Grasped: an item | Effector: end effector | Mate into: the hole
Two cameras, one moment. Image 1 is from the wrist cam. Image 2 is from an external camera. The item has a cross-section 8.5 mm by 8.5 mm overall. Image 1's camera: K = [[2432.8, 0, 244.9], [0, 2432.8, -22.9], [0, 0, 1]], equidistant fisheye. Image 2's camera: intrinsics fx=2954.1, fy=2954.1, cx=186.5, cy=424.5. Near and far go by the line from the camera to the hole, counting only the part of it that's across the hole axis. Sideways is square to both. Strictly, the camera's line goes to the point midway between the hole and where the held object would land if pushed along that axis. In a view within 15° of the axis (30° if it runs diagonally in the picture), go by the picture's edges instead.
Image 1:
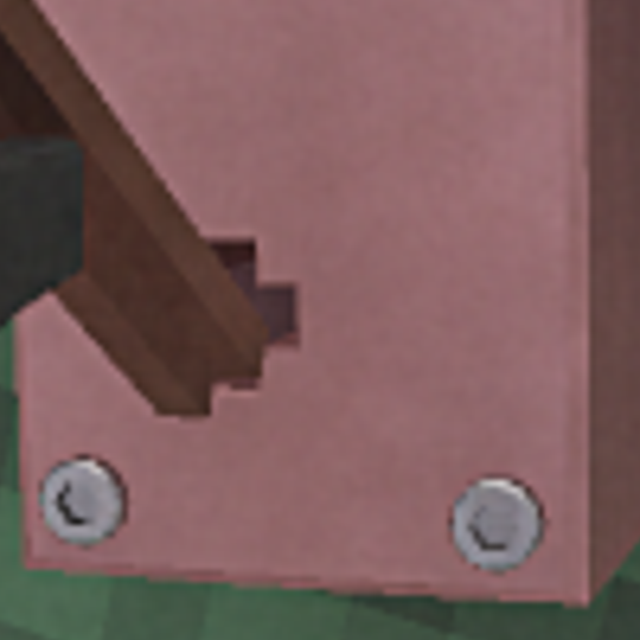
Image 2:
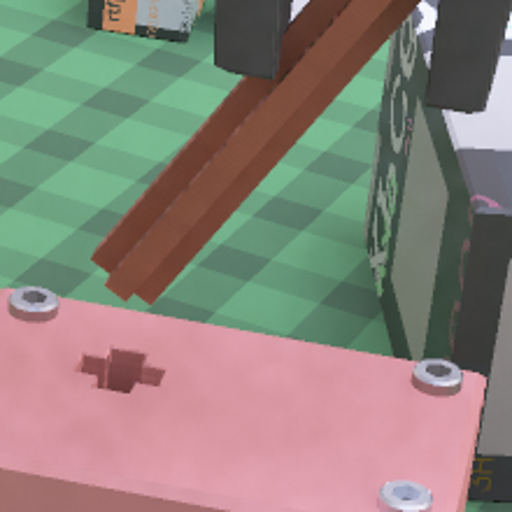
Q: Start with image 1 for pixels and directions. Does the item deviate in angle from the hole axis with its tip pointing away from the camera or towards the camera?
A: away

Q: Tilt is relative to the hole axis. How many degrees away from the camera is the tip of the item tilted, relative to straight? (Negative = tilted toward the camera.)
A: 14°

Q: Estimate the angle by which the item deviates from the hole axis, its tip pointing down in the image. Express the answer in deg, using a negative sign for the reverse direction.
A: 28

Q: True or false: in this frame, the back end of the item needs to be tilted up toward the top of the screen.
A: False

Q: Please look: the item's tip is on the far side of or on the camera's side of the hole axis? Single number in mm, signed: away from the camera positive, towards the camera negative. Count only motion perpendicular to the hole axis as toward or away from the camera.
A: -2.9

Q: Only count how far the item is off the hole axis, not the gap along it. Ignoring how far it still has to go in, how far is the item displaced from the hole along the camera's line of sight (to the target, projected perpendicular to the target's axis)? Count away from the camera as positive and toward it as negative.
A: -2.9 mm

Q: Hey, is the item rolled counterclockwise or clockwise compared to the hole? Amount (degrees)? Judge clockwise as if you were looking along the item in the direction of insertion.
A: 0 degrees
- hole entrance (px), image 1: (224, 315)
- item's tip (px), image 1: (196, 350)
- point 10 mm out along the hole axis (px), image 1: (168, 338)
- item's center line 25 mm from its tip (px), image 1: (46, 160)
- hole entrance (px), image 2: (120, 369)
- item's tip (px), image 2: (123, 276)
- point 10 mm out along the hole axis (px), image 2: (127, 292)
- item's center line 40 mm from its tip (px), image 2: (344, 24)
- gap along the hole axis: 13.6 mm
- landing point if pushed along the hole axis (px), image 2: (113, 382)
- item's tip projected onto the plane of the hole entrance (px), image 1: (271, 318)
